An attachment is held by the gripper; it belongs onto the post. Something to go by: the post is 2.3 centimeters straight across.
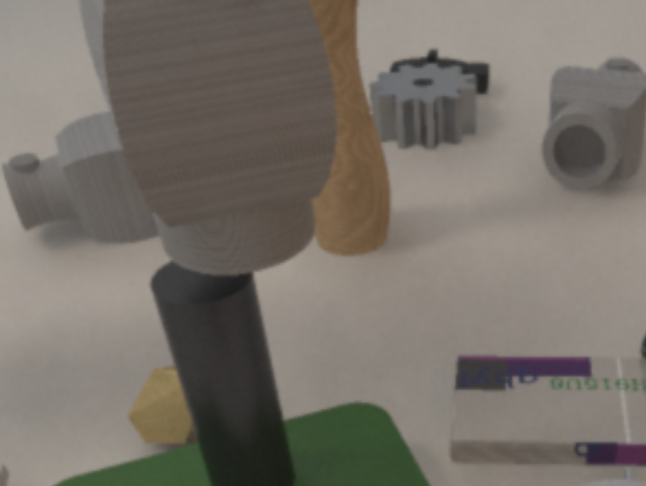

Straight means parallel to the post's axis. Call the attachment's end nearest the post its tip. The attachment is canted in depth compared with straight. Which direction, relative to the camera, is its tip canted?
Away from the camera
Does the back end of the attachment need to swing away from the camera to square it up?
Yes
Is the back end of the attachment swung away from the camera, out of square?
No
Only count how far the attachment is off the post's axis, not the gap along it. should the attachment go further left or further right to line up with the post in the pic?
further left
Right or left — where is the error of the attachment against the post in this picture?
Right
